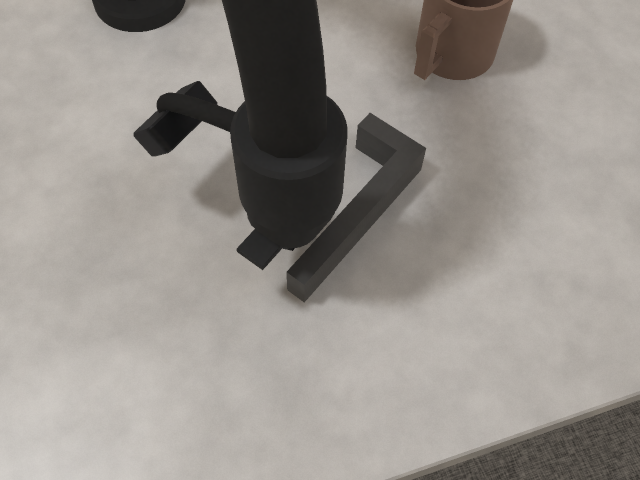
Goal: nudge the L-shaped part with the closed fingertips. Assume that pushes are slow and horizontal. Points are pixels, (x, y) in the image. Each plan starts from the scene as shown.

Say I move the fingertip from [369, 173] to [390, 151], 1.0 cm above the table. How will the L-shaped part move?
It slides along with almost no turn.

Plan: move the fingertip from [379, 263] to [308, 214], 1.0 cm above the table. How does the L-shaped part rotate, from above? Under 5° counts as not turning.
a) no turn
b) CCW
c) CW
c

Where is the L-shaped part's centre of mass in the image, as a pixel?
[363, 201]

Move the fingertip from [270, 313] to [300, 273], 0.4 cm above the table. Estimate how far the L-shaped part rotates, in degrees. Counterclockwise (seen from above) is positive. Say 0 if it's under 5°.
0

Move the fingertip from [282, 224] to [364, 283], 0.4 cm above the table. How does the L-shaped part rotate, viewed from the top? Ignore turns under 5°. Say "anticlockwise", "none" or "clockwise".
anticlockwise

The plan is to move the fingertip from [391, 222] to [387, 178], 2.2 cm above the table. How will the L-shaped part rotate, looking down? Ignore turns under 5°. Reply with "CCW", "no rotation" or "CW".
CCW

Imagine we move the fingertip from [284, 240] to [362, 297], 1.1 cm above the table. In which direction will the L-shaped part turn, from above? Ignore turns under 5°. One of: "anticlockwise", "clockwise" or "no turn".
anticlockwise

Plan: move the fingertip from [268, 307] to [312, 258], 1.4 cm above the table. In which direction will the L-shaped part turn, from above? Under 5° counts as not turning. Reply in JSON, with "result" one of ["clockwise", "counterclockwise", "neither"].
{"result": "neither"}

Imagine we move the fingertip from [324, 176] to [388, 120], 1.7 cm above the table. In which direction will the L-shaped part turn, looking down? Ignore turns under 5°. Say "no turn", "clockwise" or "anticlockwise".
clockwise

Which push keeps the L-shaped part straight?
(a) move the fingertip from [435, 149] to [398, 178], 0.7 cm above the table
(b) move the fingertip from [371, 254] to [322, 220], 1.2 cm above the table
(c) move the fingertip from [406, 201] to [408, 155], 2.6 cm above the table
(a)

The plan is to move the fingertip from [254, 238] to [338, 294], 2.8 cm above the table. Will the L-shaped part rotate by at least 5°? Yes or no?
Yes

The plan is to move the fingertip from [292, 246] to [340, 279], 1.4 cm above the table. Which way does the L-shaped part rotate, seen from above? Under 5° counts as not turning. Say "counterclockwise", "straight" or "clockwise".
counterclockwise
